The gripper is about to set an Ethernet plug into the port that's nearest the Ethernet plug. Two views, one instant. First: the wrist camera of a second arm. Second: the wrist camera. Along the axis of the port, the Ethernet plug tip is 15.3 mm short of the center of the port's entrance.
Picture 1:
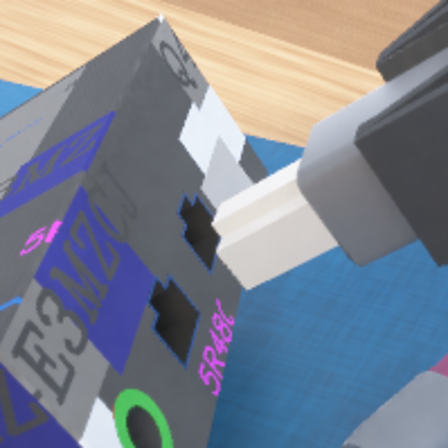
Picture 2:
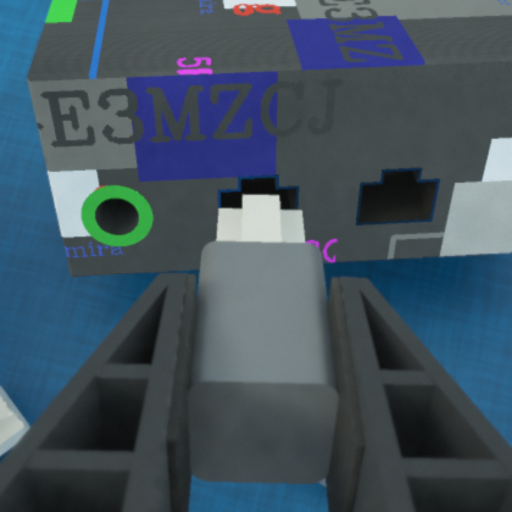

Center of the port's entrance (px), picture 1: [177, 320]
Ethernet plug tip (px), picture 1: [240, 246]
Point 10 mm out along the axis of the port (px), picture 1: [235, 293]
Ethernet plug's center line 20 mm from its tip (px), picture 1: [368, 179]
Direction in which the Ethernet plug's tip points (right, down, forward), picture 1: [-0.79, 0.32, 0.52]
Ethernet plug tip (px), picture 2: [259, 229]
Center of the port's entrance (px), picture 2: [258, 209]
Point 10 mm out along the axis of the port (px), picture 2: [264, 244]
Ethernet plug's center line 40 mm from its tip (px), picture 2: [261, 430]
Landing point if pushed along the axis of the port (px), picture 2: [250, 174]
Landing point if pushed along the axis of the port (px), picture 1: [148, 292]

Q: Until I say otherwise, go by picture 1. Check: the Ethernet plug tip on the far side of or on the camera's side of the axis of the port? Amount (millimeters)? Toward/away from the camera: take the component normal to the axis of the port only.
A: Camera's side, 4.0 mm

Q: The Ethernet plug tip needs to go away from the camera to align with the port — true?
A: Yes

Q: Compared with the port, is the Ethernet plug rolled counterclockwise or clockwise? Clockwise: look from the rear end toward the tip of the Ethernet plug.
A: Clockwise

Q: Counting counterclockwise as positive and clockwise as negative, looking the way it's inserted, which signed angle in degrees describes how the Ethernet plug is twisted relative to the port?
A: -2.0°

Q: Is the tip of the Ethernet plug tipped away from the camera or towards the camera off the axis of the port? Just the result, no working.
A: Away

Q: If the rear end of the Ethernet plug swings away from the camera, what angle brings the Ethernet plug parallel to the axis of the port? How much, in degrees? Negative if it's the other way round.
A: 6.1

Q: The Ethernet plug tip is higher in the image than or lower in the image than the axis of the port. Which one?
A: Higher

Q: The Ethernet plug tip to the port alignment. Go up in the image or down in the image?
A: Down

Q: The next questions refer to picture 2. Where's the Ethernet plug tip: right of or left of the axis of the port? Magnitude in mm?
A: Left, 0.3 mm

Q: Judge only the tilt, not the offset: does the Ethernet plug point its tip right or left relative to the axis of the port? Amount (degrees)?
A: Right, 4.4°

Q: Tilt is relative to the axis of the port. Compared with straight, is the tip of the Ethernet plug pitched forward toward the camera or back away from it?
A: The tip is pitched back away from the camera.

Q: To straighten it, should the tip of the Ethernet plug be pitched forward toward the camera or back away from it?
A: The tip should be pitched forward toward the camera.
